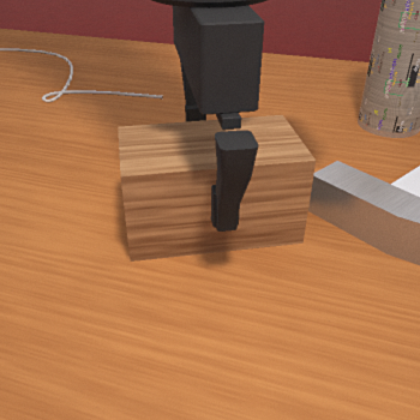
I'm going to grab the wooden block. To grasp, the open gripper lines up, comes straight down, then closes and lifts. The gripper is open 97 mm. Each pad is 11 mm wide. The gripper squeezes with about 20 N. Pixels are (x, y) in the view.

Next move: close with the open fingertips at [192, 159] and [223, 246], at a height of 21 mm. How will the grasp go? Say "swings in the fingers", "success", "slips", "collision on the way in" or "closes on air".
success
